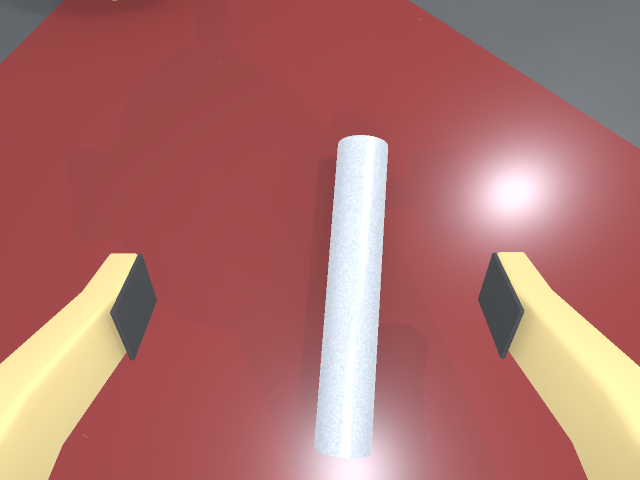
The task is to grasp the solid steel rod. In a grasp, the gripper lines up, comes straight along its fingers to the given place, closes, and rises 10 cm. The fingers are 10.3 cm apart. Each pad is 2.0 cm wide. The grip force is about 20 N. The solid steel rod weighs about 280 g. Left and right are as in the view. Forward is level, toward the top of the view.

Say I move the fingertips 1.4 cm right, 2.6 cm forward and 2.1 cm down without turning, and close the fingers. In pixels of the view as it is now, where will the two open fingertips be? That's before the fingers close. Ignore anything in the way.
(215, 213) and (496, 213)

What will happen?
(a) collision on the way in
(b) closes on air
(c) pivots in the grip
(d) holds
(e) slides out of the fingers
d

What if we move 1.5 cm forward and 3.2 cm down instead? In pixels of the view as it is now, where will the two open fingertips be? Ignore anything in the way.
(183, 249) and (451, 248)

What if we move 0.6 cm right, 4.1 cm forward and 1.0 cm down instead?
(186, 163) and (480, 162)

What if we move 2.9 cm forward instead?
(157, 187) and (477, 186)

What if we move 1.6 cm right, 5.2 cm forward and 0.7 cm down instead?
(214, 130) and (511, 130)

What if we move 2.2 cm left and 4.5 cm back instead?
(61, 434) and (419, 432)
